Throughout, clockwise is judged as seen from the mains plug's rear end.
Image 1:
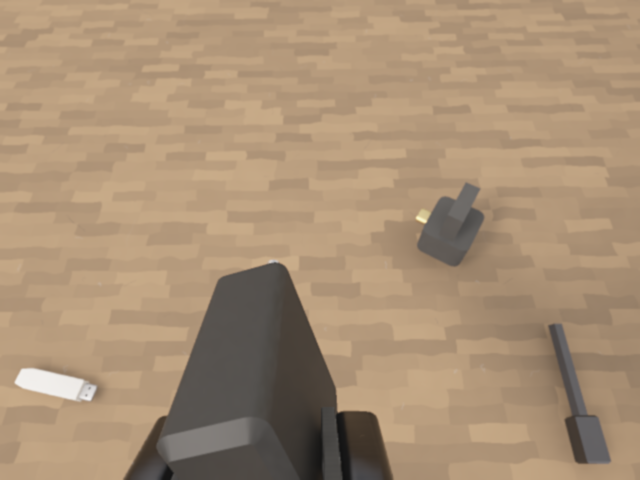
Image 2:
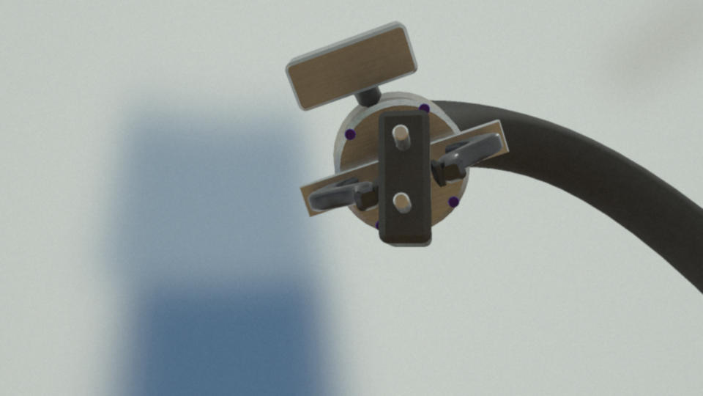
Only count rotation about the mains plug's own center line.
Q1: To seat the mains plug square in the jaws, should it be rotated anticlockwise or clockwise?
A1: Clockwise
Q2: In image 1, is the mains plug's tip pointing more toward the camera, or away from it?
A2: Away
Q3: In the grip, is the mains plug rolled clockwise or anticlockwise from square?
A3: Anticlockwise
